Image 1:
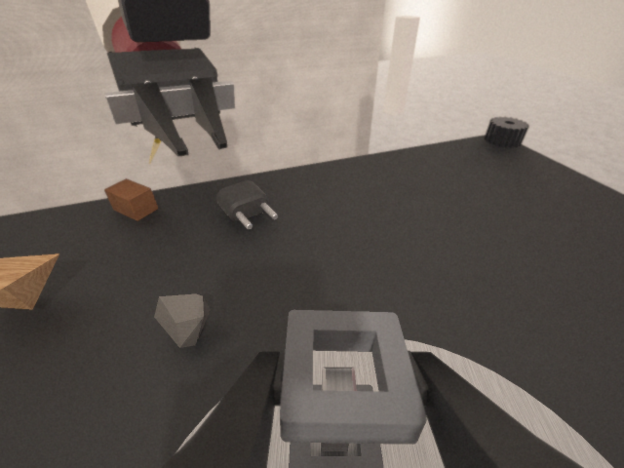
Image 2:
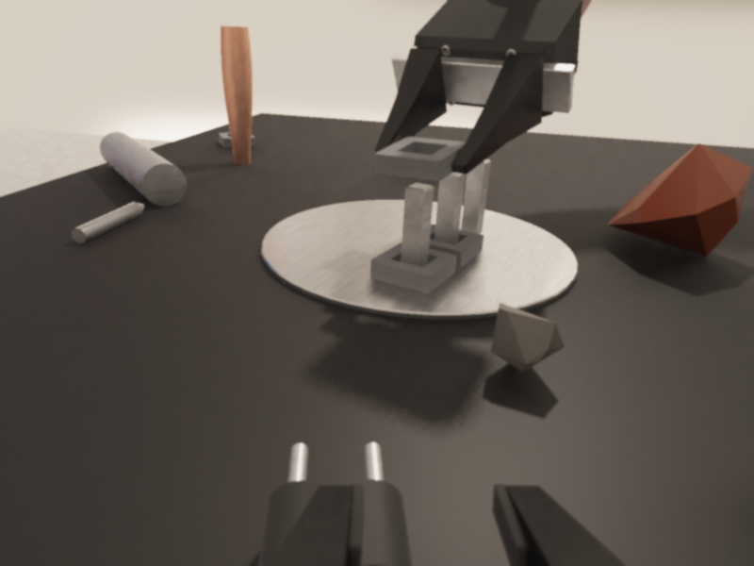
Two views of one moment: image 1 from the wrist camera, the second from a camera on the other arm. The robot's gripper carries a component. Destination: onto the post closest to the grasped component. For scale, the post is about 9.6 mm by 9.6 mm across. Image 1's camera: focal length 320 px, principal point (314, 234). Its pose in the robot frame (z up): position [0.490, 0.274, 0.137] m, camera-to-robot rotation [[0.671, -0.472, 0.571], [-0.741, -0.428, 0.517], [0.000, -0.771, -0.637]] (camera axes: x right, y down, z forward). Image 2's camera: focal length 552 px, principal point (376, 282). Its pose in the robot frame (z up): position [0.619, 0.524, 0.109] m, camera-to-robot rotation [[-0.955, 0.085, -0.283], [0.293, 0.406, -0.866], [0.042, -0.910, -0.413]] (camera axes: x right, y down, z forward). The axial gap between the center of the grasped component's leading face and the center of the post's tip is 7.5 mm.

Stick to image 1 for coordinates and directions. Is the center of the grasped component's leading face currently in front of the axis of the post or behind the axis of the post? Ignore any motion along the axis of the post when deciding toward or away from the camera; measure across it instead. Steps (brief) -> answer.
Image 1: lower end at (344, 379), post at (339, 381)
Image 2: lower end at (422, 167), post at (419, 185)
Let g be the gap along the axis, d the offset away from image 1's camera, and s the offset to the right in image 1
s ≈ 1.3 mm
In image 1 it looks 0.7 mm out along the axis: 0.44 g + 0.9 d - 0.01 s = 0.7
In image 2 it looks 8.1 mm out along the axis: 0.97 g - 0.2 d + 0.14 s = 8.1
Solving: g = 7.6 mm, d = -2.9 mm
So: In front

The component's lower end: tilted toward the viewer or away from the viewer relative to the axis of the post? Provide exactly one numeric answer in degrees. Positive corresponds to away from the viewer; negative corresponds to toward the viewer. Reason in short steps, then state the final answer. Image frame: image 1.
If it were straight, the component would be seen about 26° from end-on
It's seen about 33° from end-on
Its rear end leans 33 - 26 = 7° away from the viewer, so its lower end points toward the viewer
So: -7

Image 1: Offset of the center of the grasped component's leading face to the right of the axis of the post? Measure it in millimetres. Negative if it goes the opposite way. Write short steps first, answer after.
Lower end at (344, 379), post at (339, 381)
Gap along the axis ≈ 7.5 mm
Pushed straight on, it lands at (342, 392)
Its miss has a component of 4.7 px to the right
Scale that way ≈ 3.6 px/mm
Offset = 4.7 / 3.6 = 1.3 mm
So: 1.3

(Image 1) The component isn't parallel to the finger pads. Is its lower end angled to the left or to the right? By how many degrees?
2° left
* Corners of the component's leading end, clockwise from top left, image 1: (289, 330), (391, 332), (419, 445), (279, 442)
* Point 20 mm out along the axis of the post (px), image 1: (343, 342)
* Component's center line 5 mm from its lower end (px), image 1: (346, 367)
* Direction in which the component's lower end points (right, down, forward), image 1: [-0.04, 0.84, 0.55]
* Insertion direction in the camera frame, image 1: [0.00, 0.77, 0.64]
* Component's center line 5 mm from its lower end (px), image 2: (422, 156)
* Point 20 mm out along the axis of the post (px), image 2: (423, 140)
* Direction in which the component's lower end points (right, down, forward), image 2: [0.05, 0.88, 0.48]
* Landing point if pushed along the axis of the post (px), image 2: (421, 184)

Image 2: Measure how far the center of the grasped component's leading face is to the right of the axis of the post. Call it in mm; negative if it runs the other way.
0.6

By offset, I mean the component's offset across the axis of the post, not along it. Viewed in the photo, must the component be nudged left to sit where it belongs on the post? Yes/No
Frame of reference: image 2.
Yes
